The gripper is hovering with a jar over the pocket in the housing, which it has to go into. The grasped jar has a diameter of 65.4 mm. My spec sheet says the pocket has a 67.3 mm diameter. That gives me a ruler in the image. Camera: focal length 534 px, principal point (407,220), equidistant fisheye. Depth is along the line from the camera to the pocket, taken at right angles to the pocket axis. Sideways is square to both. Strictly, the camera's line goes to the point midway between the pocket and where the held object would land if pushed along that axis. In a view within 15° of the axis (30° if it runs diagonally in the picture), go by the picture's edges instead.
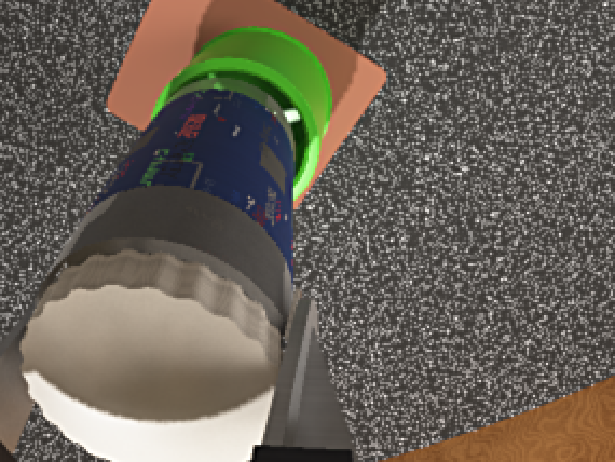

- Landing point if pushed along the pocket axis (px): (224,143)
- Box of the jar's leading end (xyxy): [156, 81, 289, 208]
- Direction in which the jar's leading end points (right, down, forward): [-0.18, -0.49, 0.85]
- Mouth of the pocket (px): (231,143)

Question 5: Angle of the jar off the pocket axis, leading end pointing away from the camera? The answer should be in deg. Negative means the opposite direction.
+6

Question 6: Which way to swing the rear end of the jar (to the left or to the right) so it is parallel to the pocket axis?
Left

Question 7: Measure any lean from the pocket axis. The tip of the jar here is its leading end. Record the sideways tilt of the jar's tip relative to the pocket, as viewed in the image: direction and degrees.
Left, 4°
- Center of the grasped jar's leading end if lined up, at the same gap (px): (229,147)
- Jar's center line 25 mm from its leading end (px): (214,170)
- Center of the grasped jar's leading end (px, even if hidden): (222,147)
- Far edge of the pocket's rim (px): (202,197)
